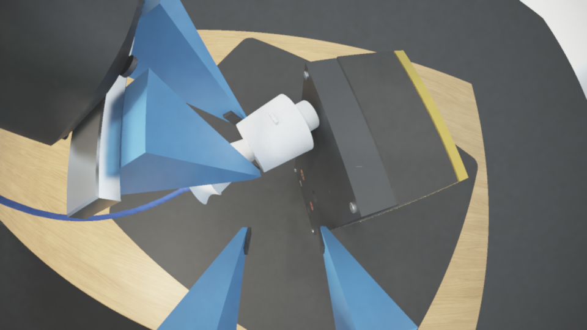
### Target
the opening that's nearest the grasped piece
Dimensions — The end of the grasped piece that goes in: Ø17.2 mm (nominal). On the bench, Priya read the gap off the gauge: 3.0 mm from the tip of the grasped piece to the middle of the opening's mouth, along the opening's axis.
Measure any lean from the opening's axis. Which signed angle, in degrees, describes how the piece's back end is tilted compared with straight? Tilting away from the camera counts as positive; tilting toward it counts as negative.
-6.1°

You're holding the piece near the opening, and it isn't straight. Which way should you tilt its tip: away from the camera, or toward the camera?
toward

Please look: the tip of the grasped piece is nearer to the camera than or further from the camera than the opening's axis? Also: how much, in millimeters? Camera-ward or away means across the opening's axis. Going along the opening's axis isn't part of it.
Hard to tell from this view: probably between 22 mm nearer and 9 mm nearer. A closer look or another angle would help.

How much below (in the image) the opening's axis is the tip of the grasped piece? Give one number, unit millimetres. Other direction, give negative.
-10

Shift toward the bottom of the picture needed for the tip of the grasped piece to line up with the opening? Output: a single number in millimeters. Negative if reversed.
+10

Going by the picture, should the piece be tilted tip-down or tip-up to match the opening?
tip-down

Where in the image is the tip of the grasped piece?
(310, 113)

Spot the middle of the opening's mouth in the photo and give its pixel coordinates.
(312, 130)

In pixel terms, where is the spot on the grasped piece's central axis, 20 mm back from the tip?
(280, 130)

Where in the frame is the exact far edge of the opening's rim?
(309, 130)

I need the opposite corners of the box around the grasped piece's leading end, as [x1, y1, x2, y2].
[302, 100, 319, 125]

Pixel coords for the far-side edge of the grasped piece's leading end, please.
(306, 115)

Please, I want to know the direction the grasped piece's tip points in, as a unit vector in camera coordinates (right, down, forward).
[0.84, -0.52, 0.16]

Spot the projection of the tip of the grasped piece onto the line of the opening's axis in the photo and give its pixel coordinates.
(307, 131)

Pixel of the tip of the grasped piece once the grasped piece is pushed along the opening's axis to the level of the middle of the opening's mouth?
(315, 112)
